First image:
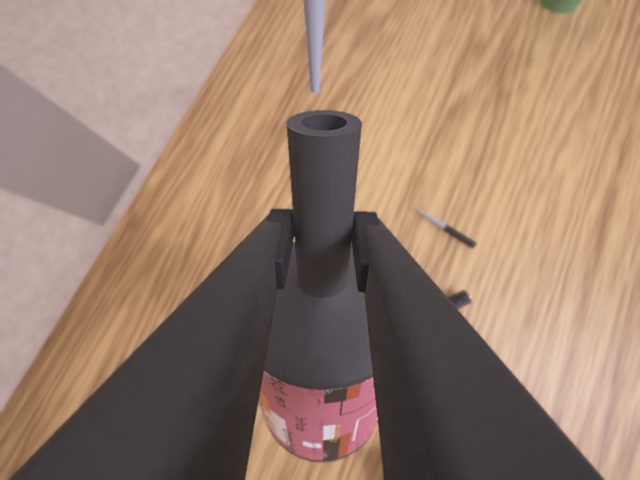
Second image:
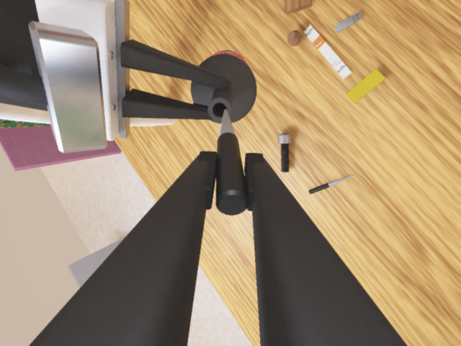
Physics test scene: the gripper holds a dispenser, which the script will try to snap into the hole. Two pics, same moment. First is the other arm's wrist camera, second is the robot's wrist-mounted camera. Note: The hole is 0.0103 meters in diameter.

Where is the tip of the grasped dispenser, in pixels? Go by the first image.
(315, 91)

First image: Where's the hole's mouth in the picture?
(324, 122)

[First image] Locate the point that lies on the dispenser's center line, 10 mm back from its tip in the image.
(314, 37)

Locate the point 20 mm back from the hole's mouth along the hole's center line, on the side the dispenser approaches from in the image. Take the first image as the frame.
(325, 9)

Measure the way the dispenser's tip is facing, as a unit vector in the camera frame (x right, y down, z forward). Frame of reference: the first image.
[0.00, 0.80, 0.60]

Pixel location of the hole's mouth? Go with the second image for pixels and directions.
(219, 110)

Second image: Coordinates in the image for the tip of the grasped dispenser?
(225, 110)

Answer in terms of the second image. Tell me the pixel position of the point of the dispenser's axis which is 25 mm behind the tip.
(226, 123)

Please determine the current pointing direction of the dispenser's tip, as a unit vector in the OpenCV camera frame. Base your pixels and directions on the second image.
[-0.04, -0.54, 0.84]

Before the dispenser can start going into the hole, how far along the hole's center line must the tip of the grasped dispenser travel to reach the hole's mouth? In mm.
5 mm

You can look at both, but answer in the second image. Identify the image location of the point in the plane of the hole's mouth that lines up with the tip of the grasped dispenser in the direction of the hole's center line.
(225, 108)

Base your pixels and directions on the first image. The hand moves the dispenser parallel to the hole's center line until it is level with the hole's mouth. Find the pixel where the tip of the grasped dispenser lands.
(315, 115)

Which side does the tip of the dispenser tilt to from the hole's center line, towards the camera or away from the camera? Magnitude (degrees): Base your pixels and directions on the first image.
4° towards

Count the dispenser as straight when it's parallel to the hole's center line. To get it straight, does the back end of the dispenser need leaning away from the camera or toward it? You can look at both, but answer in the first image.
Toward the camera

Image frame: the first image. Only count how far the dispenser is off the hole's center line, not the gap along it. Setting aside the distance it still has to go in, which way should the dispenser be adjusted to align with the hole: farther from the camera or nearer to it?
Nearer
